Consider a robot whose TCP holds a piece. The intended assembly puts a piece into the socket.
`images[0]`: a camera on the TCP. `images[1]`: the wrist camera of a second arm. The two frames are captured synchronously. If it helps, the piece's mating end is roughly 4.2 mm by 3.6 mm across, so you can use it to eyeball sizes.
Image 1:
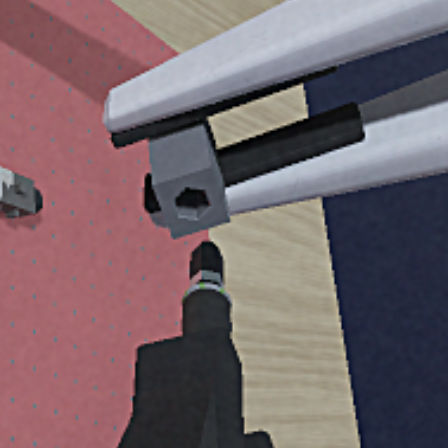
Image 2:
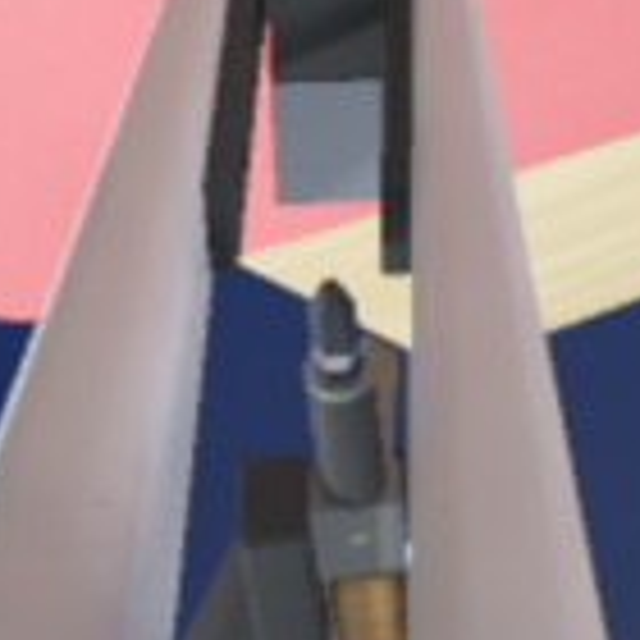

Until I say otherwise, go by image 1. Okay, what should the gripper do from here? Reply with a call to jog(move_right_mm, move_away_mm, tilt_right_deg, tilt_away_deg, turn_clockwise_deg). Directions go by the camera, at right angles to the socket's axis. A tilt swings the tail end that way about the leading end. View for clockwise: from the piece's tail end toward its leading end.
jog(-1.1, 0.4, 6, -5, 0)
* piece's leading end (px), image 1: (207, 246)
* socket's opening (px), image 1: (191, 203)
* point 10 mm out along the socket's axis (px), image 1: (197, 243)
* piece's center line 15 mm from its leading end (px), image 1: (206, 325)
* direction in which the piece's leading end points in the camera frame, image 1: [0.00, -0.56, 0.83]
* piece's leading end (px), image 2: (329, 285)
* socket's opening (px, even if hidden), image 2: (328, 171)
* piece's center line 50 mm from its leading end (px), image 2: (369, 610)
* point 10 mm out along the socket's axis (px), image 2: (331, 262)
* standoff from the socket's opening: 11.5 mm
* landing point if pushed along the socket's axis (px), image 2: (326, 180)
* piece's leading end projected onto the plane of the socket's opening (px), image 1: (199, 199)
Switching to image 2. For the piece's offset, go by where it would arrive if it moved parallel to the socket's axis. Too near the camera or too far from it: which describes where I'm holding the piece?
Too near the camera.
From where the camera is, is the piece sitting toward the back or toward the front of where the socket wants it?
front
